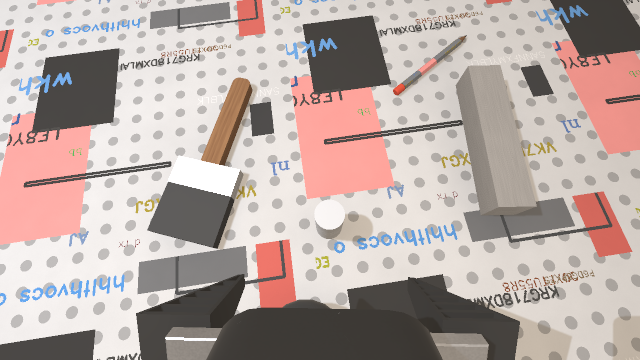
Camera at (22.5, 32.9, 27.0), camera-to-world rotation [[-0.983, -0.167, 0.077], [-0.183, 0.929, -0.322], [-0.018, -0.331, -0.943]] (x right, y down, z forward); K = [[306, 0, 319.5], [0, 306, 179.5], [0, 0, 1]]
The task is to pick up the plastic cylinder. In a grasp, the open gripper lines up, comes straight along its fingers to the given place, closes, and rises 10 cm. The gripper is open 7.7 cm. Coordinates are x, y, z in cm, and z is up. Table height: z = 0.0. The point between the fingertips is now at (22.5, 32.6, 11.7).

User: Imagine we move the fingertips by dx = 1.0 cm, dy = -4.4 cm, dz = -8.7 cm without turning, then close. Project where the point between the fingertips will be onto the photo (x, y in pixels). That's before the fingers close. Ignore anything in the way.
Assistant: (323, 223)

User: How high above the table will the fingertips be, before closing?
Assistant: 3.0 cm

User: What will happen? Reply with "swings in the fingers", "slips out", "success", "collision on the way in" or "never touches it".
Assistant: success

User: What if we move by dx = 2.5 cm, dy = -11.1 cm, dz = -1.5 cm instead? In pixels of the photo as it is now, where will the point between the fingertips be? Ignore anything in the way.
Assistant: (318, 95)

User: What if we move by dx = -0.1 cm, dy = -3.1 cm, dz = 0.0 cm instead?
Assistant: (339, 218)
